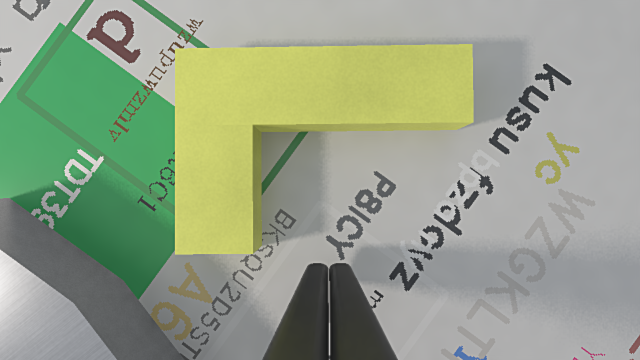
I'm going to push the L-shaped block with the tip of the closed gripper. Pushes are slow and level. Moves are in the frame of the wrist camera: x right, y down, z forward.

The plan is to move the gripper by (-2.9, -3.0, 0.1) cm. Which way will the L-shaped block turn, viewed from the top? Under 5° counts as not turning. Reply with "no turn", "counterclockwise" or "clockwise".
clockwise

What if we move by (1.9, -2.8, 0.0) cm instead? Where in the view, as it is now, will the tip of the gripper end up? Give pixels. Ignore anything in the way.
(396, 178)

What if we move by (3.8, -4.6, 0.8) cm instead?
(453, 116)

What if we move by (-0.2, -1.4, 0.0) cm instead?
(323, 228)
